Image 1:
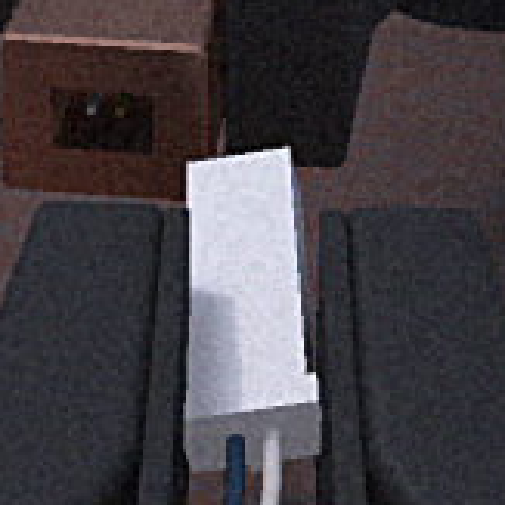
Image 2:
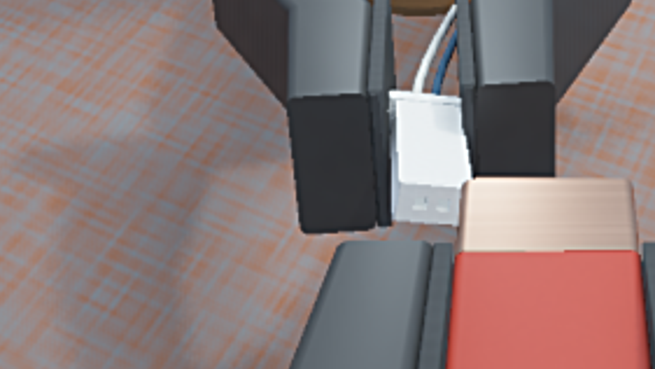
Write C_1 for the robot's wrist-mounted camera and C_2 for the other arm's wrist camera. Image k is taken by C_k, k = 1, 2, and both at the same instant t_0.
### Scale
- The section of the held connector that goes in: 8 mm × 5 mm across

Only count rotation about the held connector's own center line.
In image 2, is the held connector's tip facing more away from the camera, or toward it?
Toward
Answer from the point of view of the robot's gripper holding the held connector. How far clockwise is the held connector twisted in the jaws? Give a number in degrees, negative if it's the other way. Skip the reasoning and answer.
-11
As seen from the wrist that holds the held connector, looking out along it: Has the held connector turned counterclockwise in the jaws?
Yes
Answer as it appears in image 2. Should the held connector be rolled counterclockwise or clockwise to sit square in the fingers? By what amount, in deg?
Counterclockwise, 11 degrees
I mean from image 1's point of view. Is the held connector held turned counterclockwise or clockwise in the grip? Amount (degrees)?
Counterclockwise, 11 degrees
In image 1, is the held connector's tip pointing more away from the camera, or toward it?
Away
